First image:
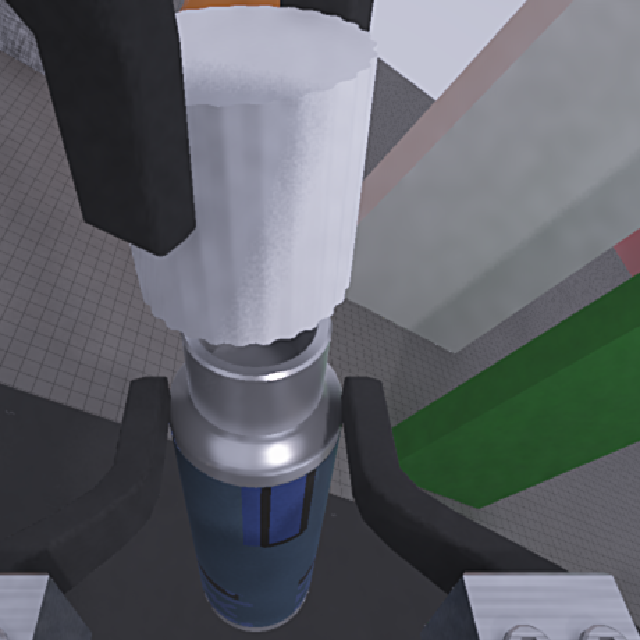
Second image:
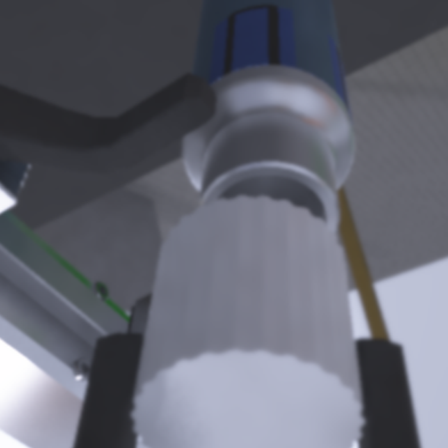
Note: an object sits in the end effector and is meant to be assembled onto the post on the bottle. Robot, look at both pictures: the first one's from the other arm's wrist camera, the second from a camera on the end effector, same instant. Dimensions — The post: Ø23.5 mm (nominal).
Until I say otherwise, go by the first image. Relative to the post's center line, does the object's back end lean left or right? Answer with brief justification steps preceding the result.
Leading end at [244, 270]
20 mm back along its center line: [236, 127]
If it were straight, that would be at [242, 128]
The difference has a component of 5.2 px left
At about 9.11 px/mm, that's 5.2 / 9.11 = 0.6 mm
Its back end leans asin(0.6 / 20) = 2° that way, so its leading end points right
Answer: Left
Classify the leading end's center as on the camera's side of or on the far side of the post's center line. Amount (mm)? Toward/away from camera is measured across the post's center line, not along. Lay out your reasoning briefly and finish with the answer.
The first image: leading end at [244, 270], post at [255, 319]
The second image: leading end at [251, 270], post at [268, 221]
Let g be the gap along the axis, d the offset away from the first image's camera, and s the offset to the right in the first image
s ≈ -1.6 mm
In the first image it looks 6.7 mm out along the axis: 0.71 g + 0.7 d + 0.01 s = 6.7
In the second image it looks 7.4 mm out along the axis: 0.65 g - 0.41 d + 0.64 s = 7.4
Solving: g = 11.6 mm, d = -2.2 mm
Answer: 2.2 mm to the camera's side
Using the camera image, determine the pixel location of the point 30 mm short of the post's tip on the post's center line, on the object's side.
[255, 133]
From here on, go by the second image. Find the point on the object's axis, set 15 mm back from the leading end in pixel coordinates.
[249, 344]
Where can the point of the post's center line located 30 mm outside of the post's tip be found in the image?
[269, 366]
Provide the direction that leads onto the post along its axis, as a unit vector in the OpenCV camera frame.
[0.03, -0.70, 0.72]
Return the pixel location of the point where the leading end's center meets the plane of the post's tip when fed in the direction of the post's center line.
[252, 221]
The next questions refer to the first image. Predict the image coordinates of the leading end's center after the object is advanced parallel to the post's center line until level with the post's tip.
[245, 329]
